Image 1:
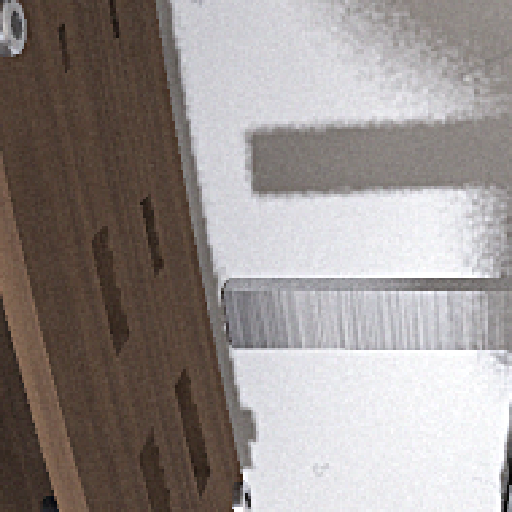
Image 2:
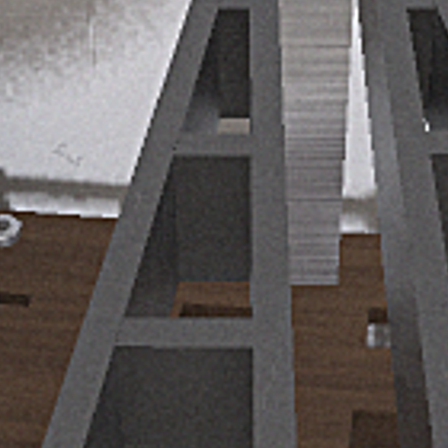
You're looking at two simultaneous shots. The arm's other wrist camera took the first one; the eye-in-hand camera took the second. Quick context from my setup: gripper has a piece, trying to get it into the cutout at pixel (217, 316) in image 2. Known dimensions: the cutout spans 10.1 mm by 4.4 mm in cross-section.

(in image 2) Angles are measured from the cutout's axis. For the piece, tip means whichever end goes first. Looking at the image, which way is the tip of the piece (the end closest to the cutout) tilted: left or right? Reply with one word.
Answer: left
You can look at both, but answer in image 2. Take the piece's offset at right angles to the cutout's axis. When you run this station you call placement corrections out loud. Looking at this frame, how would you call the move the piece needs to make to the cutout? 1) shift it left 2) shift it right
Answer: 1
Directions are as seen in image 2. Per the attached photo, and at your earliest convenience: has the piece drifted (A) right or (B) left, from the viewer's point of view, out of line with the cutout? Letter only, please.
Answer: A
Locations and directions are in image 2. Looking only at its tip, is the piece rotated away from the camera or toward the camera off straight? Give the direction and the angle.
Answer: Away from the camera, 3°
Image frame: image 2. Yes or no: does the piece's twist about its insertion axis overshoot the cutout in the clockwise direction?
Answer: No
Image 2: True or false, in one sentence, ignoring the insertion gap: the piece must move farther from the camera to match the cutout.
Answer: True, it must move farther from the camera.
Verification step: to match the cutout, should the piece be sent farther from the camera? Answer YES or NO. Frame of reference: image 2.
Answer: YES
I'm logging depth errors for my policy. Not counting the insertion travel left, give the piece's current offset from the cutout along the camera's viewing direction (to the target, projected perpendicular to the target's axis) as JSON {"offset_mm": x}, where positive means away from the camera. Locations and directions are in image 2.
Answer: {"offset_mm": -3}
